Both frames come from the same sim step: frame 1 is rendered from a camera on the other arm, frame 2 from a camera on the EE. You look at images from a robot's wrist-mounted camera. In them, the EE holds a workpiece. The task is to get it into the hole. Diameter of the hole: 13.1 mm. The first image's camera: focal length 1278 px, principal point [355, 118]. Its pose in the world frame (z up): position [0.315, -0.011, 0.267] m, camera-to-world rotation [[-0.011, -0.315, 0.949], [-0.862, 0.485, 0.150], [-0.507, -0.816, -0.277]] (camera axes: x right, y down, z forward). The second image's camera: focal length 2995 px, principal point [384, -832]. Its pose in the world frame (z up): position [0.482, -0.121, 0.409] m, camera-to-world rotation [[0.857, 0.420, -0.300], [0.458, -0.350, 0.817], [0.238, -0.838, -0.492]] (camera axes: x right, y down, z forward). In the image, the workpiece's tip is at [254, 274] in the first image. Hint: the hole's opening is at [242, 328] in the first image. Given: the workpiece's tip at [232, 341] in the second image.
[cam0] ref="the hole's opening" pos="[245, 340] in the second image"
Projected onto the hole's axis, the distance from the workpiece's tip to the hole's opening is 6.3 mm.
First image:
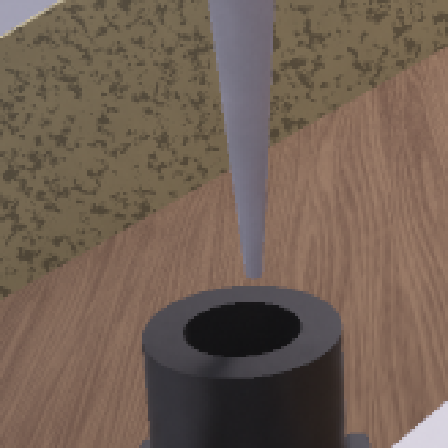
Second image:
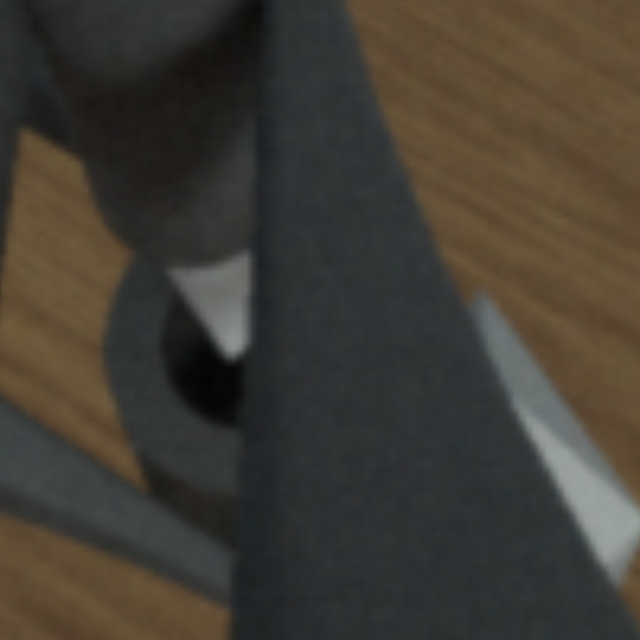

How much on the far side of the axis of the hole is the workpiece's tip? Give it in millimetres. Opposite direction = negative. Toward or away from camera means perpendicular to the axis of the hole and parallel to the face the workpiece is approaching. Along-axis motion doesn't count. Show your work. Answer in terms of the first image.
The first image: tip at [254, 274], hole at [242, 328]
The second image: tip at [232, 341], hole at [245, 340]
Let g be the gap along the axis, d the offset away from the first image's camera, and s the offset to the right in the first image
s ≈ 1.5 mm
In the first image it looks 5.7 mm out along the axis: 0.89 g + 0.45 d = 5.7
In the second image it looks -0.9 mm across the axis (right is positive): 0.78 d - 0.63 s = -0.9
Solving: g = 6.4 mm, d = 0.1 mm
Answer: 0.1
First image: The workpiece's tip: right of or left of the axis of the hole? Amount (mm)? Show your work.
Tip at [254, 274], hole at [242, 328]
Gap along the axis ≈ 6.3 mm
Pushed straight in, it lands at [256, 327]
Its miss has a component of 14.1 px right
Scale that way ≈ 9.1 px/mm
Offset = 14.1 / 9.1 = 1.5 mm
Answer: Right, 1.5 mm
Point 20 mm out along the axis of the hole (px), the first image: [233, 156]
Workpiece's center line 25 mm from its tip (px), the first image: [243, 51]
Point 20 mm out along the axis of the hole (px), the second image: [232, 276]
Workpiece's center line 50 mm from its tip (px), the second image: [190, 157]
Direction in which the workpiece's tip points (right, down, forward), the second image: [0.01, 0.55, 0.83]
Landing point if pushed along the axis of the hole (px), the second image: [236, 360]
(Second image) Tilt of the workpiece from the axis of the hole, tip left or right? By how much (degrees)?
0°
